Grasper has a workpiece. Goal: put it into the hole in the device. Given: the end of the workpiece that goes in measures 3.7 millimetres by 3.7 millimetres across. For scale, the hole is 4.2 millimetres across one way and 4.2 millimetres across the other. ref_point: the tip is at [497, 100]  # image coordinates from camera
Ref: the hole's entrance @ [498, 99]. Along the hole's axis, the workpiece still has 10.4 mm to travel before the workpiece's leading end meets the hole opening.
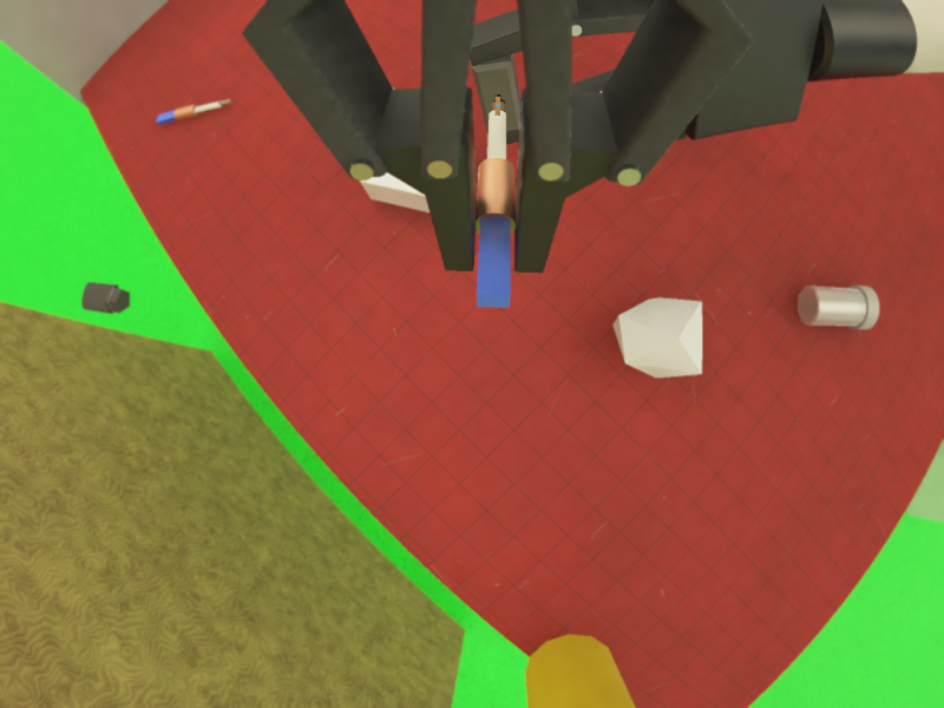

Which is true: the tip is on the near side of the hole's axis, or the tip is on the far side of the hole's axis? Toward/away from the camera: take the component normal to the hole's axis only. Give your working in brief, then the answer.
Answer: Tip at [497, 100], hole at [498, 99]
Gap along the axis ≈ 10.4 mm
Pushed straight in, it lands at [497, 85]
Its miss has a component of 13.2 px to the near side
Scale that way ≈ 2.2 px/mm
Offset = 13.2 / 2.2 = 6.0 mm
Answer: Near side

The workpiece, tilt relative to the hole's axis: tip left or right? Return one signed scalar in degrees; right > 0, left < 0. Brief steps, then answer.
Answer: Tip at [497, 100]
50 mm back along its center line: [495, 200]
If it were straight, that would be at [499, 197]
The difference has a component of 4.2 px left
At about 3.63 px/mm, that's 4.2 / 3.63 = 1.2 mm
Its back end leans asin(1.2 / 50) = 1° that way, so its tip points right
Answer: 1

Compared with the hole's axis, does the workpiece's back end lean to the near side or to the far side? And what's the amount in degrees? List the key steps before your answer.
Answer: If it were straight, the workpiece would be seen about 32° from end-on
It's seen about 34° from end-on
Its back end leans 34 - 32 = 2° to the far side, so its tip points to the near side
Answer: Far side, 2 degrees
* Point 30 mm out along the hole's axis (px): [499, 146]
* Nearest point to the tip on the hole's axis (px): [498, 114]
